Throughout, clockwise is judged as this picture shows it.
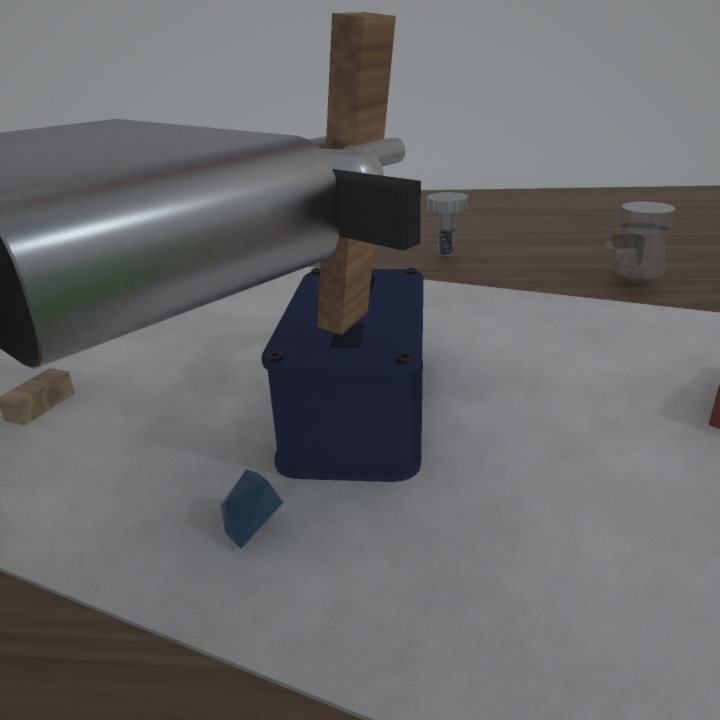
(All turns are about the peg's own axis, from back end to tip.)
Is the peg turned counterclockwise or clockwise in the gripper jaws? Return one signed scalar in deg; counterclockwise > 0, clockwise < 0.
15
